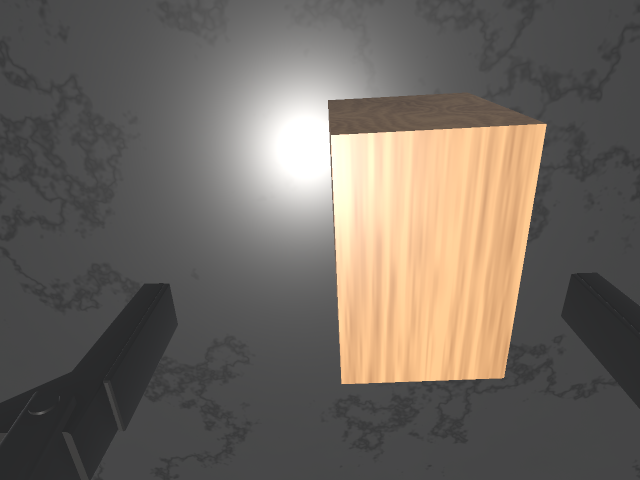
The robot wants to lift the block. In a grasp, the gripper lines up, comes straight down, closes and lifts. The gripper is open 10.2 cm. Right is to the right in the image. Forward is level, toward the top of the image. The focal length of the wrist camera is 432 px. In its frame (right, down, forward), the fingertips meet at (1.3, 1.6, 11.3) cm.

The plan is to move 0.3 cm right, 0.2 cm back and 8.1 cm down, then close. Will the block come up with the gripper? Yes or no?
No

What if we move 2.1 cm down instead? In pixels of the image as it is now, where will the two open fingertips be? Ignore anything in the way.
(195, 266) and (530, 258)

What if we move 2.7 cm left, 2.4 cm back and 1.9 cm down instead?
(121, 332) and (434, 325)

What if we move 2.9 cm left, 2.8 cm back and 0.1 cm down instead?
(91, 381) and (440, 374)

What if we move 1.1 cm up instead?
(159, 330) and (589, 321)
